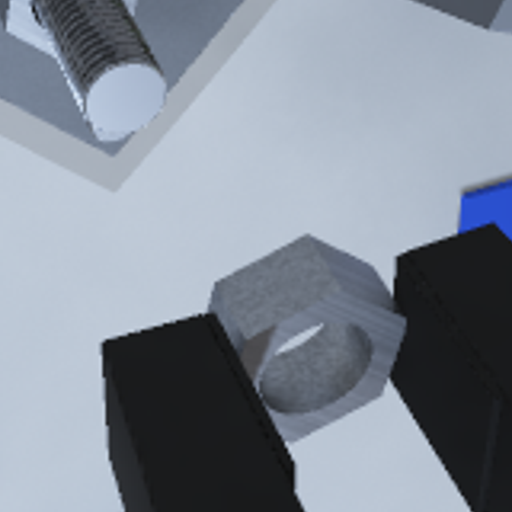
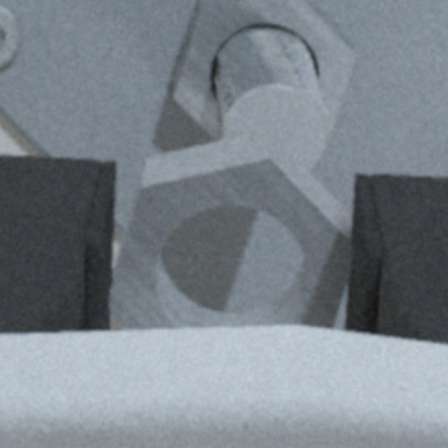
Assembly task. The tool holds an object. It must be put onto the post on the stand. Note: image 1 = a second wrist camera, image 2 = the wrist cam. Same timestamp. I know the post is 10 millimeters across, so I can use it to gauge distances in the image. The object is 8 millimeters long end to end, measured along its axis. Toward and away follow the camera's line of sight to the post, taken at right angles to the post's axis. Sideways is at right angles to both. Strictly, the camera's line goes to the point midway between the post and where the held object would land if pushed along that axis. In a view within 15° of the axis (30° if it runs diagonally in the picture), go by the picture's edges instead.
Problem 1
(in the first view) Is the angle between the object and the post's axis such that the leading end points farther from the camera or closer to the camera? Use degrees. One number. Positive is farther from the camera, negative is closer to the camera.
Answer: -1.1
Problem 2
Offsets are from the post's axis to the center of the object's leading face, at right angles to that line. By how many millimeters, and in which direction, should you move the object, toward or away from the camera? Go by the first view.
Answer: 2.9 mm toward the camera
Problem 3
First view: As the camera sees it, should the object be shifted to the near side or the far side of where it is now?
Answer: the near side
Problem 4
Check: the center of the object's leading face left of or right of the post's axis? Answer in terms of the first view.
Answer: right
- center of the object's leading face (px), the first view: (282, 311)
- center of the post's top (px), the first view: (125, 99)
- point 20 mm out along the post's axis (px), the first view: (178, 205)
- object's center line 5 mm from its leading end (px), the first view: (302, 344)
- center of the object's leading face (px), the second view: (232, 244)
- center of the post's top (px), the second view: (275, 137)
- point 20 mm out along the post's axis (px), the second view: (286, 200)
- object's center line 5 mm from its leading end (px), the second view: (231, 264)
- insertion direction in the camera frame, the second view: [-0.05, -0.30, 0.95]
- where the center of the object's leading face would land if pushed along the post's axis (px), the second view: (221, 119)
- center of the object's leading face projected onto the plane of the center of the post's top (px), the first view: (169, 99)
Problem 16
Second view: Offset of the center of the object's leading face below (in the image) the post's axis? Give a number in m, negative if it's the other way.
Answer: -0.0017
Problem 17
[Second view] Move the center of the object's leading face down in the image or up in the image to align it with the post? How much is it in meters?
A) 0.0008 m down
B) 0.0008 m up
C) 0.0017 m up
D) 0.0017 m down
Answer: D
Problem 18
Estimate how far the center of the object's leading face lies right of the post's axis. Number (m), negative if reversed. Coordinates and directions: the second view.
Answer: -0.0048
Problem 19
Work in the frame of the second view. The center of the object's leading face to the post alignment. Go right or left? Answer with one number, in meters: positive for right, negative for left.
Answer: 0.0048
